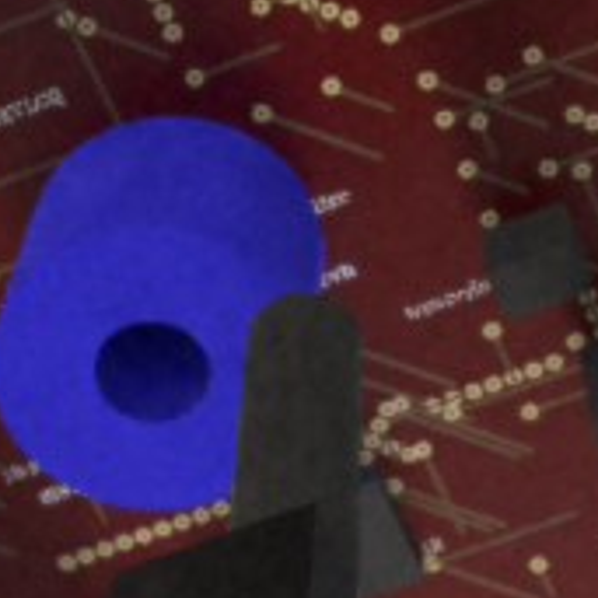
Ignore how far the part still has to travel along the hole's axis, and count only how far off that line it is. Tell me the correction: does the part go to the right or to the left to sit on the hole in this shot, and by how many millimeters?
To the left, 8.3 millimeters
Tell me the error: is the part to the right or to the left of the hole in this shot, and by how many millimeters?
To the right, 8.3 millimeters
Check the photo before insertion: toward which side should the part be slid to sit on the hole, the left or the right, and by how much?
The left, 8.3 mm
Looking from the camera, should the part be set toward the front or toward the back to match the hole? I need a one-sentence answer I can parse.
It should be set toward the back.
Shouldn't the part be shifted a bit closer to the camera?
No
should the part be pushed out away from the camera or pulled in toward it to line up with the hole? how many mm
pushed out away from the camera, 4.2 mm
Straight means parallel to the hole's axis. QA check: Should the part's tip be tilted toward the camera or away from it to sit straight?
The tip should be tilted 2° away from the camera.
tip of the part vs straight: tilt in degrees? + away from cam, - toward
-2°
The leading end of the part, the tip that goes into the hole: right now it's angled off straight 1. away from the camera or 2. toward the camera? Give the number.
2
